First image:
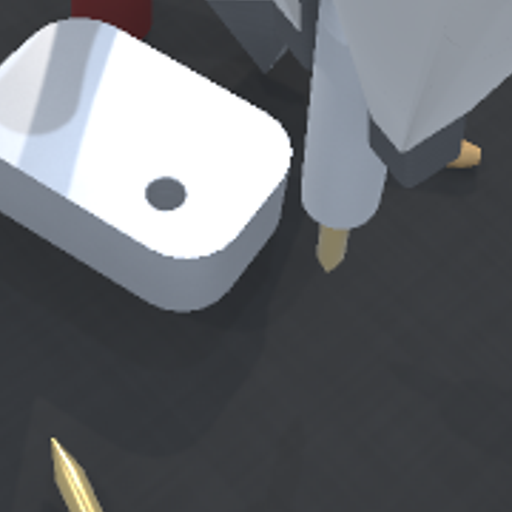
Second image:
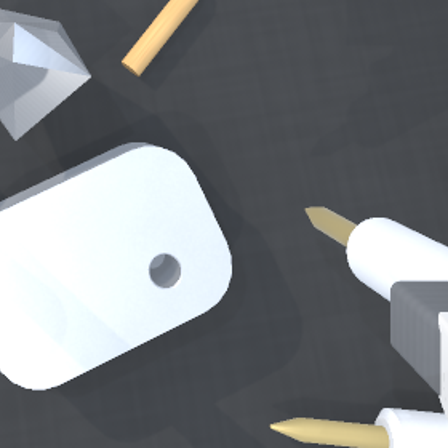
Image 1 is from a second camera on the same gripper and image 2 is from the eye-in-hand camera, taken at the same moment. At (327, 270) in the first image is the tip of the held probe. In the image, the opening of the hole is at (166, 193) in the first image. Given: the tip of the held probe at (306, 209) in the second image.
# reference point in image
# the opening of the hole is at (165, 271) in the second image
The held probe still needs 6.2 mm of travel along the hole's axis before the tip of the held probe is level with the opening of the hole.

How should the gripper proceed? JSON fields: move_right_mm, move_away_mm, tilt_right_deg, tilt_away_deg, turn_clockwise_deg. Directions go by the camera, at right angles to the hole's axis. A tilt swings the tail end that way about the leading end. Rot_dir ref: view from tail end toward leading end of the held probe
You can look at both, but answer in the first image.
{"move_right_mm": -34.2, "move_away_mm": 16.3, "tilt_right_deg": 4, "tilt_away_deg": 6, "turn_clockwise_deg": 0}
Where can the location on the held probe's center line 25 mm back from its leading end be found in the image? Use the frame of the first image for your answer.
(337, 212)
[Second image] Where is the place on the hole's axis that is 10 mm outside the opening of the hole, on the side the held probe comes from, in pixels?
(173, 281)
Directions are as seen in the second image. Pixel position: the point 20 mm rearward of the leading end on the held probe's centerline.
(348, 234)
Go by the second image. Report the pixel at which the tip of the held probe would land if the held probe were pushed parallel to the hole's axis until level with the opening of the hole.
(296, 205)
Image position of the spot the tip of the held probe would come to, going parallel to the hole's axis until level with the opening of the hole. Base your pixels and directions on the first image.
(323, 285)
